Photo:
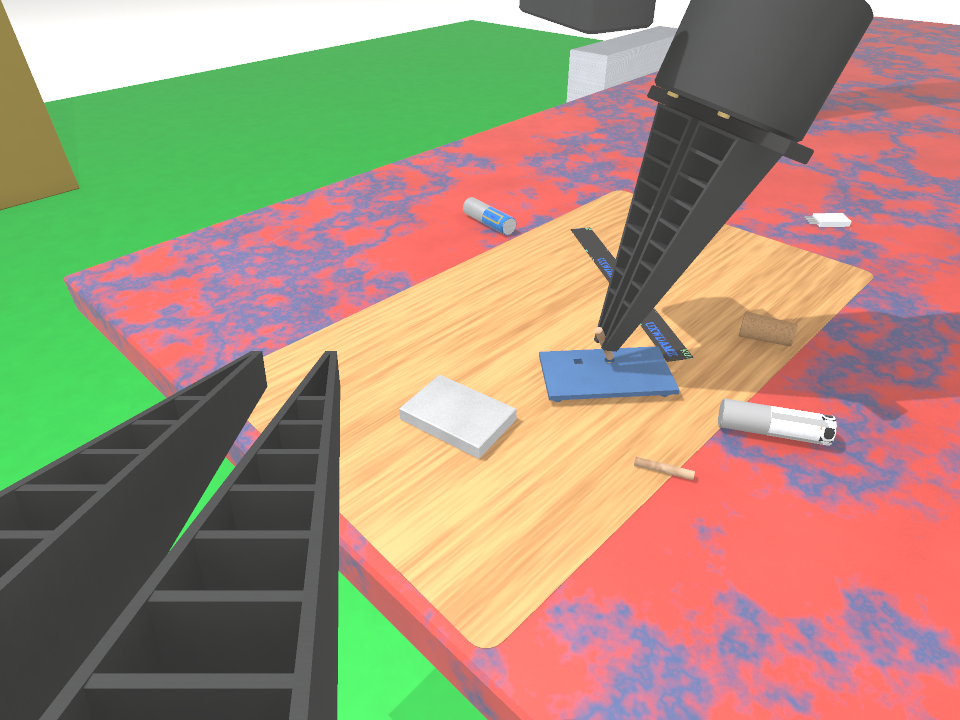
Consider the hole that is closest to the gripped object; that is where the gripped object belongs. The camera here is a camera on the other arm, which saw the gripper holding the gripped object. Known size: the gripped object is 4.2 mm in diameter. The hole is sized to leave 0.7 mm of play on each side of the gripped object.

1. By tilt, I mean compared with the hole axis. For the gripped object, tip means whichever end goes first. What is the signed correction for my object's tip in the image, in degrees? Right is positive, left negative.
-17°
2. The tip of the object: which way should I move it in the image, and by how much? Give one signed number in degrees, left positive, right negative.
17°
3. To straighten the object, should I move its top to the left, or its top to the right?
Top to the right
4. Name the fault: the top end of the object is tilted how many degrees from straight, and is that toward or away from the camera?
24 degrees toward the camera
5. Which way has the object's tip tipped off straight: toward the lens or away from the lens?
Away from the lens, by 24°.
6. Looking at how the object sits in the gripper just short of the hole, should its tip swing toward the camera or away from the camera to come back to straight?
Its tip should swing 24° toward the camera.
